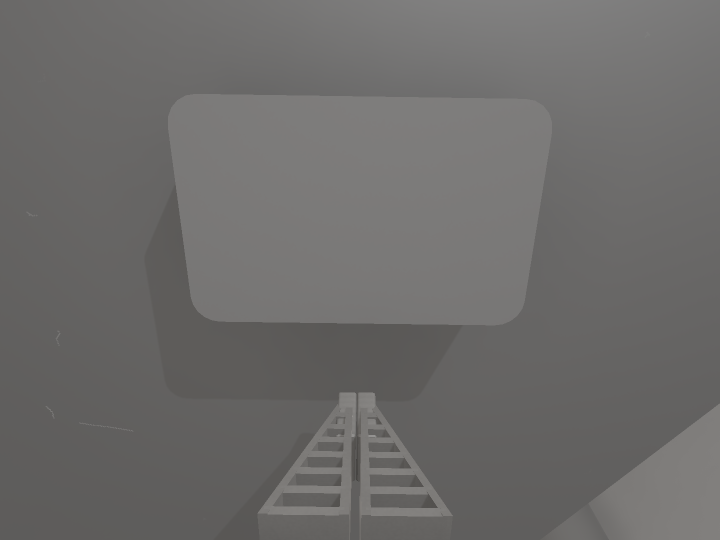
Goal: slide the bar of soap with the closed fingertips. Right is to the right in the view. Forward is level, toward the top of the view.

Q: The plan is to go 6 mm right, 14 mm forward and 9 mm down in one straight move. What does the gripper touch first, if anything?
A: Nothing
